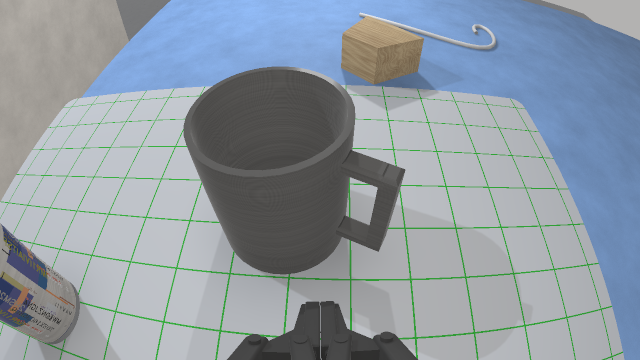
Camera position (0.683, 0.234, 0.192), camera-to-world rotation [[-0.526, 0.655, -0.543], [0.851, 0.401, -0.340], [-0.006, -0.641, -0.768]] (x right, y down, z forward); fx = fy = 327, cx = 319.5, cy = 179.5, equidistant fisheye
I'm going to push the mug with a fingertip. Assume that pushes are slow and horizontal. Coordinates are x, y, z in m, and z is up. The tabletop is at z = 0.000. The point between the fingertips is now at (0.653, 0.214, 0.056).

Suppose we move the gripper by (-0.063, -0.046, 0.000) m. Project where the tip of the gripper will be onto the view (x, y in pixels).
(308, 180)

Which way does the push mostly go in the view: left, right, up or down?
up

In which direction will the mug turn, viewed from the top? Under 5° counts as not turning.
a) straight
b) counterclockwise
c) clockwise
b

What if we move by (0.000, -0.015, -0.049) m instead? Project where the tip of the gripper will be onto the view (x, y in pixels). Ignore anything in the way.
(297, 331)

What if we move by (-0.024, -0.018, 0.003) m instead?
(314, 257)

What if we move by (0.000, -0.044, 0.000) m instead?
(238, 272)

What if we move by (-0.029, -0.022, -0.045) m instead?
(314, 283)
